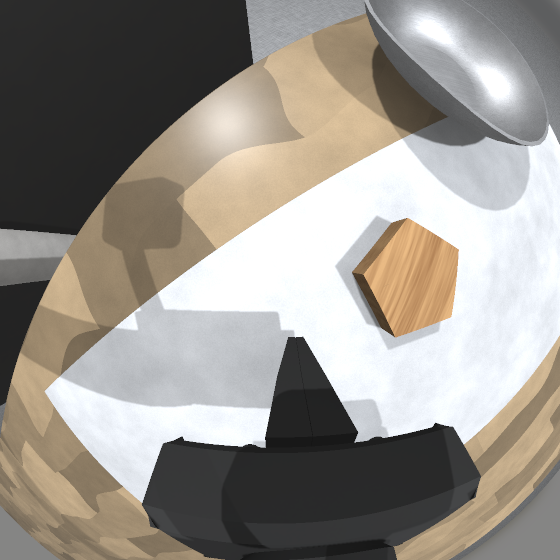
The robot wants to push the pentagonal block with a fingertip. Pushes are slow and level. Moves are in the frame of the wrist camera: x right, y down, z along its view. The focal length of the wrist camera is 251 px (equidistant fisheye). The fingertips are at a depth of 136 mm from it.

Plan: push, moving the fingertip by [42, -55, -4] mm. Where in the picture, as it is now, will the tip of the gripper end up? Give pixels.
[371, 250]

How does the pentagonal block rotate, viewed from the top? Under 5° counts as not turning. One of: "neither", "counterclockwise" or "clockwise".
clockwise
